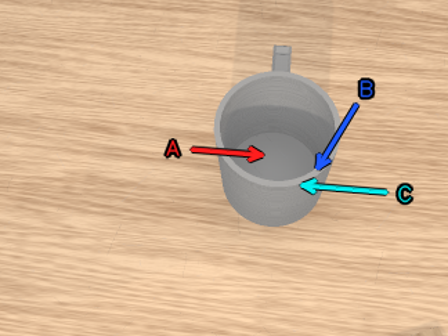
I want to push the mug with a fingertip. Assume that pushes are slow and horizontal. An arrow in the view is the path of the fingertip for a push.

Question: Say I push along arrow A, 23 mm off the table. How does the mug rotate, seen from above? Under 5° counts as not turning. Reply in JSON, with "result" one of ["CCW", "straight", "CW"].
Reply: {"result": "straight"}
